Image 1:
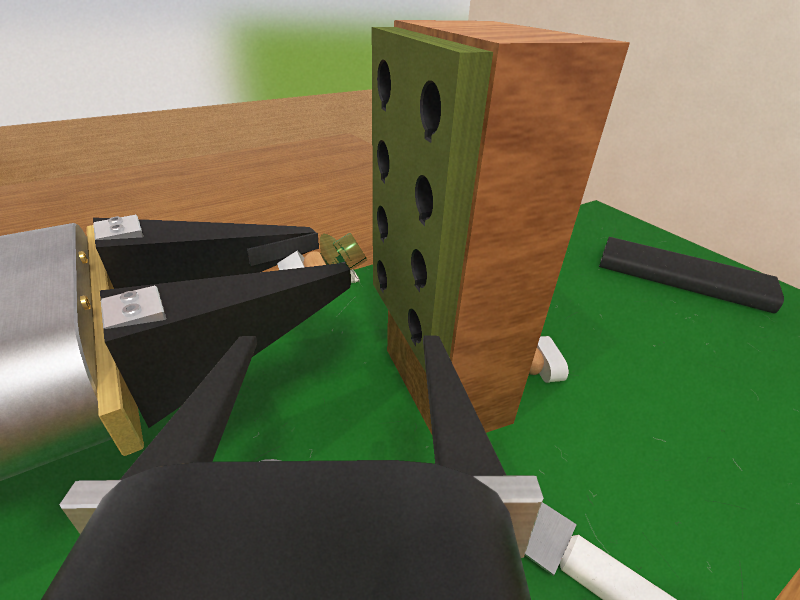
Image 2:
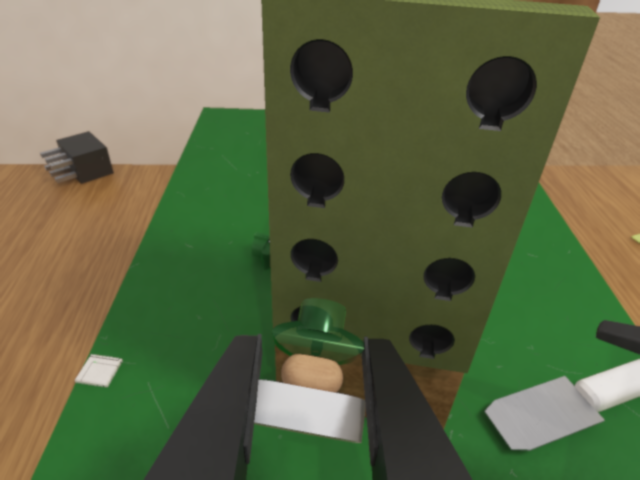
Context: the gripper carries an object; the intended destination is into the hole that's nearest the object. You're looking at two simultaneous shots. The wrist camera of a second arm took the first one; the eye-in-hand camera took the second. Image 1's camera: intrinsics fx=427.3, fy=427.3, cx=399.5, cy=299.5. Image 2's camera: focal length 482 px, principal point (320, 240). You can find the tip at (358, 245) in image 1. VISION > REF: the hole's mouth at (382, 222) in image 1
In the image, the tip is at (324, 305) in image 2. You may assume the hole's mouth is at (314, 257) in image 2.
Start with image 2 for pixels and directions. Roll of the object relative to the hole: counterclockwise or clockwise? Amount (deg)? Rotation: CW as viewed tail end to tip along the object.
clockwise, 5°
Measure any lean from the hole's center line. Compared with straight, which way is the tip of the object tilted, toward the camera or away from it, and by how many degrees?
Toward the camera, 27°
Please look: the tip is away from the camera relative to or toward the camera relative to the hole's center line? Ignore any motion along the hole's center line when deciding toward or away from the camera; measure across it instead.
away
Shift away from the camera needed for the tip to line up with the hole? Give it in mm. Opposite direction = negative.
-6
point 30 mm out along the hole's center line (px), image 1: (324, 230)
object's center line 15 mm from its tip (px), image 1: (333, 261)
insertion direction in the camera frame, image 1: [0.93, -0.19, 0.31]
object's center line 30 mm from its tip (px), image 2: (307, 399)
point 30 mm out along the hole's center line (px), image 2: (295, 322)
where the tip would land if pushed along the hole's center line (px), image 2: (331, 275)
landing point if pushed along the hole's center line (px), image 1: (386, 240)
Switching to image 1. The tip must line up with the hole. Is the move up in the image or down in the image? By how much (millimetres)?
up, 9 mm
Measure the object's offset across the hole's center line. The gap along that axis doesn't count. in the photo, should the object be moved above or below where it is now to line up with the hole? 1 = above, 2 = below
1
